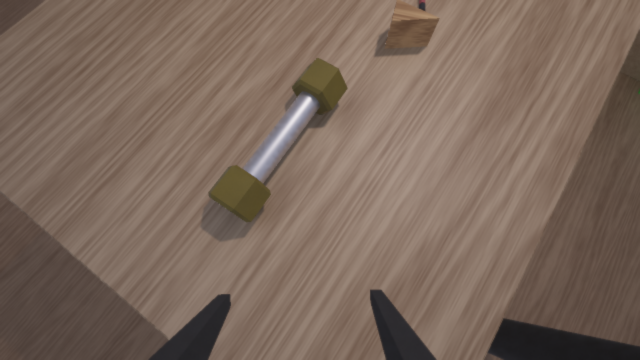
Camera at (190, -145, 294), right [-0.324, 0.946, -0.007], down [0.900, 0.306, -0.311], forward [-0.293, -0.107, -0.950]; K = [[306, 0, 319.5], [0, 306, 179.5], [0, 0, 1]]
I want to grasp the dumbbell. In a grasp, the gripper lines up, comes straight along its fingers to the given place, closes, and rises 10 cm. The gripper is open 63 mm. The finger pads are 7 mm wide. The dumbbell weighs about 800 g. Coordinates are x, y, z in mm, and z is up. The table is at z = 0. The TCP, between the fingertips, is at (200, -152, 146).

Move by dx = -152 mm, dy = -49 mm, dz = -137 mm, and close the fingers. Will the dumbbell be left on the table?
Yes.

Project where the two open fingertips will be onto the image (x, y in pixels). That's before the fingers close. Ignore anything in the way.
(284, 126) and (345, 125)

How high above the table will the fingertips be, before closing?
9 mm
